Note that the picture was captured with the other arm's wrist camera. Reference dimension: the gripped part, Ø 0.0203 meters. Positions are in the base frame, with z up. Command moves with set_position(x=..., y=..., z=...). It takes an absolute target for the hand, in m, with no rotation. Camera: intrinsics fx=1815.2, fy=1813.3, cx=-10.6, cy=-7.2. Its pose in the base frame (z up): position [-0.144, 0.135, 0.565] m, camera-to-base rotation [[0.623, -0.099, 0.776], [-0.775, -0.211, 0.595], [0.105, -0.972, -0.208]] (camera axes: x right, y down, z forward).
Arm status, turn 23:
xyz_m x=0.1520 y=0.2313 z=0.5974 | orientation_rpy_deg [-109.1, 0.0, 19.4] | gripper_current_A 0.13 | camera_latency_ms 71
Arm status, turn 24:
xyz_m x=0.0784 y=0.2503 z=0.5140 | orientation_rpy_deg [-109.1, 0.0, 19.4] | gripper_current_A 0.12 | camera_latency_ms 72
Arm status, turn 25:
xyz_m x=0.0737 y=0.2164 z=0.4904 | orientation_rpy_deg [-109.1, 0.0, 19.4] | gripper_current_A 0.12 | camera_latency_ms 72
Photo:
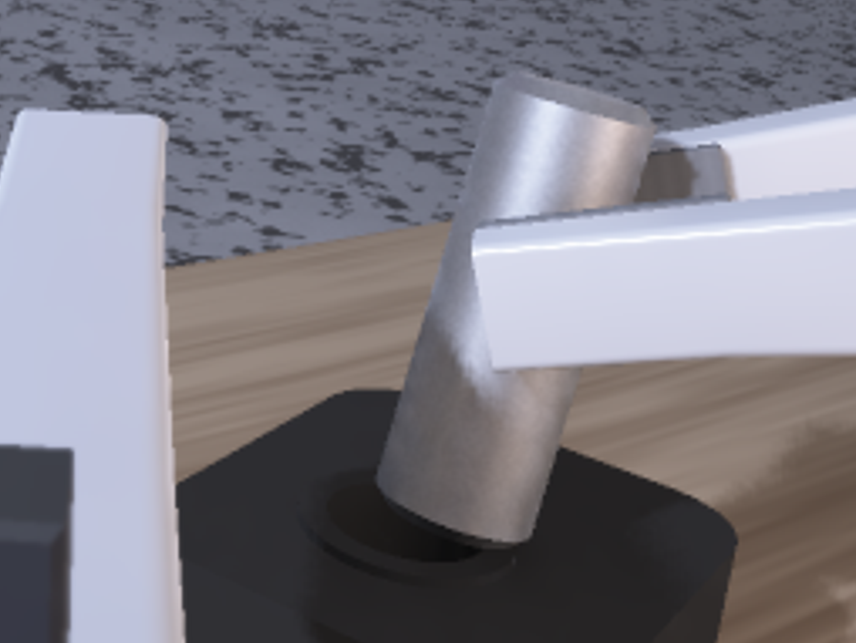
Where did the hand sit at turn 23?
x=0.1520 y=0.2313 z=0.5974
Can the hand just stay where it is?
set_position(x=0.0737, y=0.2164, z=0.4904)
